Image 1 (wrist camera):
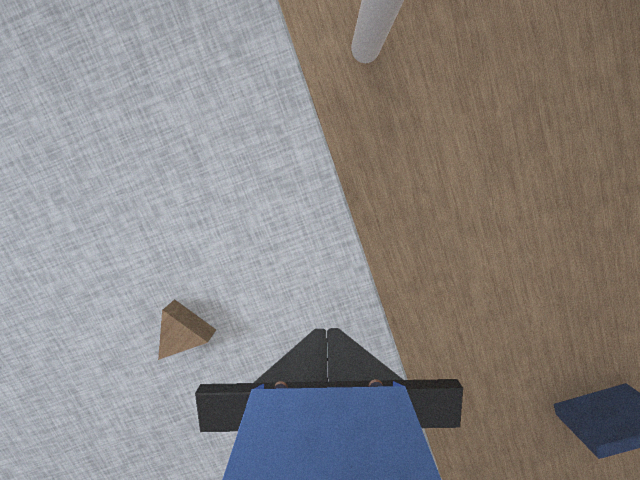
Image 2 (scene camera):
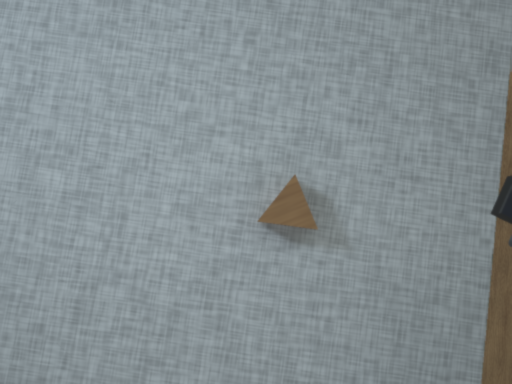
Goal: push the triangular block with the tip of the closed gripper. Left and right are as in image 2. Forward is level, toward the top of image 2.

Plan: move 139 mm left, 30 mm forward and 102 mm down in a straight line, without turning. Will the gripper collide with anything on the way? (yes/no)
yes
